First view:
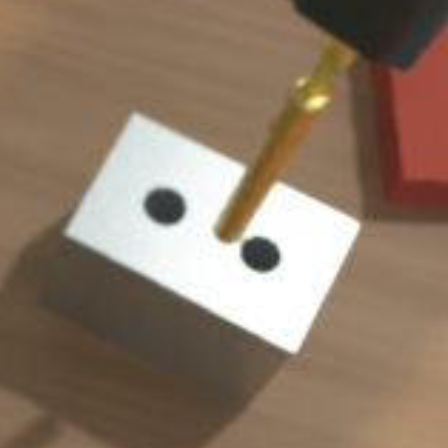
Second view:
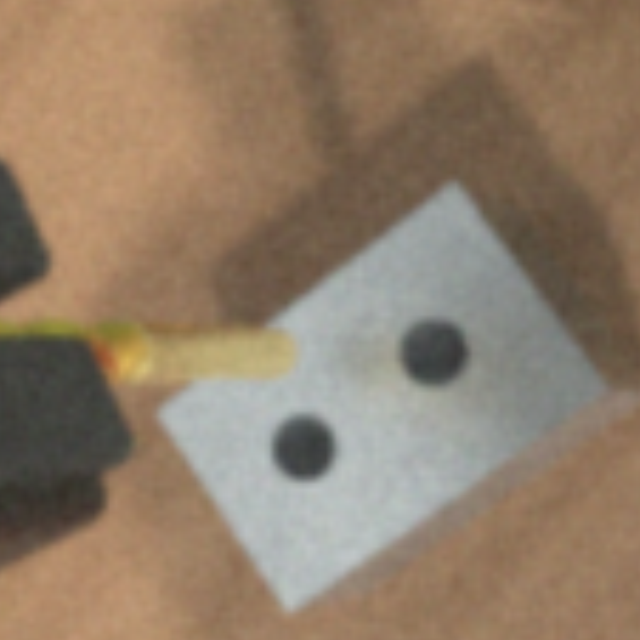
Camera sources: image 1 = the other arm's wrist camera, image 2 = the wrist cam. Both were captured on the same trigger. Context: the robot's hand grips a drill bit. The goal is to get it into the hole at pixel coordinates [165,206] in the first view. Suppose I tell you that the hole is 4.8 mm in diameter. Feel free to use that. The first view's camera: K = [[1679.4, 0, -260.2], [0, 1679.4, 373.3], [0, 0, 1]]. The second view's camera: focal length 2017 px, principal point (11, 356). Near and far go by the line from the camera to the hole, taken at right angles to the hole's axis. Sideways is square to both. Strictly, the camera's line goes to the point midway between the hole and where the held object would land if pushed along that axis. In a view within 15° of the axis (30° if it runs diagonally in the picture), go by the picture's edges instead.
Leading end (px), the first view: (226, 232)
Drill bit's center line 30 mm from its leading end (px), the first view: (329, 63)
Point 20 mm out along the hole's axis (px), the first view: (216, 110)
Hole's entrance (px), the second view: (433, 352)
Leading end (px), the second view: (274, 352)
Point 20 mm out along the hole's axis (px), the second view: (340, 343)
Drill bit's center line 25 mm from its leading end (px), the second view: (128, 352)
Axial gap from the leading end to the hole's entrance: 8 mm
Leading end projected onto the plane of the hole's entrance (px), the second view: (316, 356)
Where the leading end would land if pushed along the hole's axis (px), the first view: (204, 268)
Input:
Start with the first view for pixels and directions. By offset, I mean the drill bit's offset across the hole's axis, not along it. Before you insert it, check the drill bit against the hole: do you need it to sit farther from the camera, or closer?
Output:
Farther
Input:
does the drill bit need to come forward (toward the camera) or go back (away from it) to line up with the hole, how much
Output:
back, 4 mm
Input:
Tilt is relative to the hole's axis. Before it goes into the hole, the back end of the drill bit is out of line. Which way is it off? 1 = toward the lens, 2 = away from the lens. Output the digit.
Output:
2
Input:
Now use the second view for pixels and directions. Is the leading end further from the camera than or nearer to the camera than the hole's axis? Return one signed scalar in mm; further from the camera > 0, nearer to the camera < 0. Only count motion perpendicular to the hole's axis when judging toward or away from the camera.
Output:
8
